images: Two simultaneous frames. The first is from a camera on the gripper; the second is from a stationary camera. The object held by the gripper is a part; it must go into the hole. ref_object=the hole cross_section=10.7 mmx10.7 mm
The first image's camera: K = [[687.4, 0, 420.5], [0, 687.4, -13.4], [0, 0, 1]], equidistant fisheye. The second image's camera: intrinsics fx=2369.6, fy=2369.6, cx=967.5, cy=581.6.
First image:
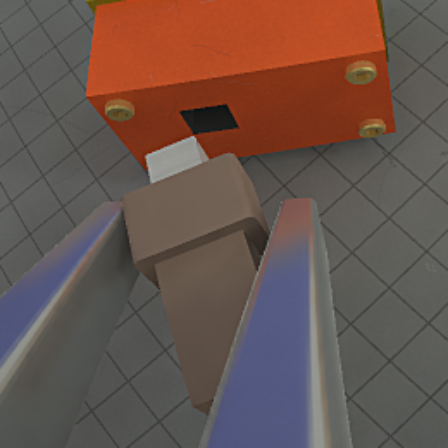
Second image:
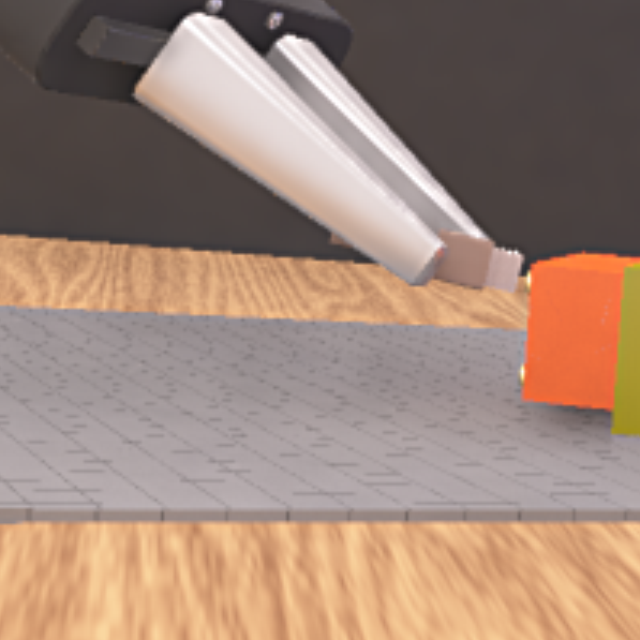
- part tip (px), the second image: (518, 273)

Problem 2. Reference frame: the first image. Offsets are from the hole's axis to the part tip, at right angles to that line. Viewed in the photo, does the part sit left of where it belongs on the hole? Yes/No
Yes
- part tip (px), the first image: (179, 159)
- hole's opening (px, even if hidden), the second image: (562, 314)
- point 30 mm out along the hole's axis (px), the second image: (454, 302)
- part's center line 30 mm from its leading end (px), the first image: (216, 290)

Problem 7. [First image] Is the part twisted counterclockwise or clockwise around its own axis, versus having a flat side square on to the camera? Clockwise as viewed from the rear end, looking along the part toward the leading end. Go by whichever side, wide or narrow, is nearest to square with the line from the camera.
counterclockwise
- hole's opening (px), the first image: (209, 119)

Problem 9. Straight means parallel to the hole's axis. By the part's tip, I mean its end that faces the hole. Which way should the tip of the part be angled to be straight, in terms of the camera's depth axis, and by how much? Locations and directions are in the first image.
Toward the camera, 13°

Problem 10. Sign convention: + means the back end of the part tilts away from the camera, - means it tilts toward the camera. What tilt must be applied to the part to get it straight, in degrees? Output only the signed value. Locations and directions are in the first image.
+13

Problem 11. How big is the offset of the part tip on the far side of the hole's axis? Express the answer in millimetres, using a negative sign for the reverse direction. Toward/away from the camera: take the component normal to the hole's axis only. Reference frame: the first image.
-8
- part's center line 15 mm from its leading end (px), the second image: (463, 259)
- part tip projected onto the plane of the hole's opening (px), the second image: (567, 279)
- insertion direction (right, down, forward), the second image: [0.99, 0.11, -0.03]
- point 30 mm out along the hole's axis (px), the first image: (215, 251)
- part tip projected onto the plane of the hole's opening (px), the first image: (179, 100)

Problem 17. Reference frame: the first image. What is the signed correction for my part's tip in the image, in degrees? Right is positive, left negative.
11°

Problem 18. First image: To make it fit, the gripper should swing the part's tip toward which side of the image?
Right
